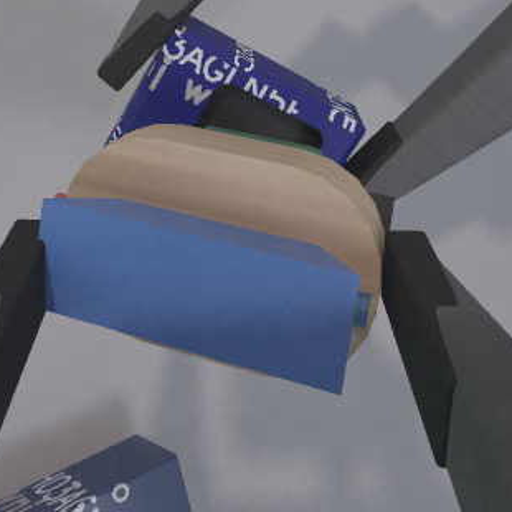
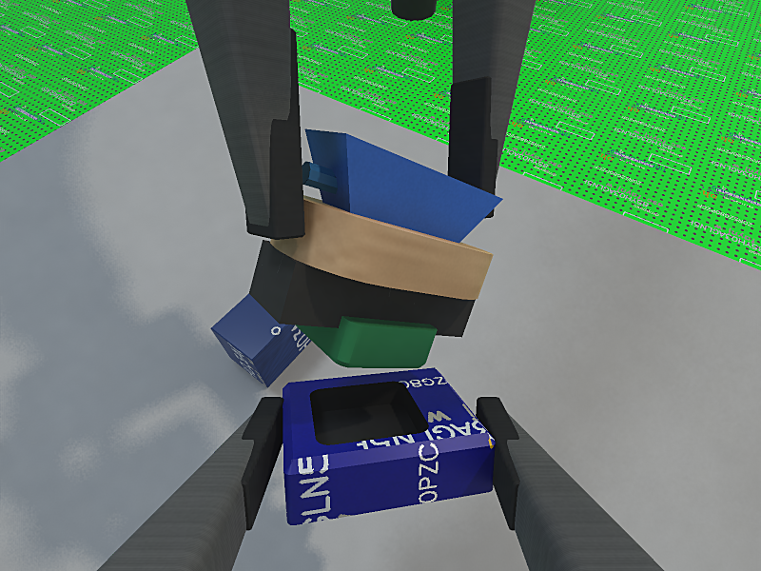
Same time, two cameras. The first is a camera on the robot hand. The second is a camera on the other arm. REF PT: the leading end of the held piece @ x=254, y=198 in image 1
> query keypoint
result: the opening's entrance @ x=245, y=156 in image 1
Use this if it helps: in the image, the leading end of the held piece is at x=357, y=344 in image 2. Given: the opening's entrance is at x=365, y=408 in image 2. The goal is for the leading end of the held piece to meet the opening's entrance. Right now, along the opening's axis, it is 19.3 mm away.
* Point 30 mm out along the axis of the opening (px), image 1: x=248, y=218
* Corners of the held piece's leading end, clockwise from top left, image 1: x=203, y=126, x=325, y=150, x=306, y=272, x=187, y=243
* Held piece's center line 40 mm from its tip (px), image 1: x=200, y=271
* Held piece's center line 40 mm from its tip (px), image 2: x=402, y=199
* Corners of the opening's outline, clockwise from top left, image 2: x=308, y=390, x=402, y=380, x=432, y=431, x=316, y=447
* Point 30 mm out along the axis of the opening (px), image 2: x=364, y=306
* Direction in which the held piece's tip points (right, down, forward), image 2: [-0.29, 0.94, 0.18]
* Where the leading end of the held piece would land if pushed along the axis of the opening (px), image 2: x=358, y=409
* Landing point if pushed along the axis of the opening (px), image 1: x=251, y=160
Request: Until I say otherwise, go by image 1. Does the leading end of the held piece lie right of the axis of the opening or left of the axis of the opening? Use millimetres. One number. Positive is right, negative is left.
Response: 1.5
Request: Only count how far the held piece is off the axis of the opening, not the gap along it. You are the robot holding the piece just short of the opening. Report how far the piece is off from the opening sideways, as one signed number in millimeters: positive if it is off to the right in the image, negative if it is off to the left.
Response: +1.5 mm
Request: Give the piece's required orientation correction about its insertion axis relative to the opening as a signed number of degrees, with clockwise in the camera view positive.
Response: 23.0°
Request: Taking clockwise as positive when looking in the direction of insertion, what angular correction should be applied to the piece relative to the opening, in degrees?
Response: 23.0°
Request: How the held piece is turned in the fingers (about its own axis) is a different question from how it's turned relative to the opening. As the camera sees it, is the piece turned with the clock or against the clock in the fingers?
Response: with
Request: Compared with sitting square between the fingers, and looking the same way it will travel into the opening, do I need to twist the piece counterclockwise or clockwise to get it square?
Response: counterclockwise
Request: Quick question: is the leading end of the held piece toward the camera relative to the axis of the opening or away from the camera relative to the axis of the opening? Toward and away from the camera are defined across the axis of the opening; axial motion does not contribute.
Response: Away
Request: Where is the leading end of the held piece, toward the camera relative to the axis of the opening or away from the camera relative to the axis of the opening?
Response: Away
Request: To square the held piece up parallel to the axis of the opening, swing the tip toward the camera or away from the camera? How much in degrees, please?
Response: Toward, 10.3°
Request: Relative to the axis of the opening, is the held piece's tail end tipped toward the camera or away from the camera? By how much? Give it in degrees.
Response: Toward, 10.3°
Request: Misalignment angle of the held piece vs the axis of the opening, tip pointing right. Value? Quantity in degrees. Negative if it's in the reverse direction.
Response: 14.2
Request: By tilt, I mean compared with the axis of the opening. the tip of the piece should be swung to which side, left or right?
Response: left
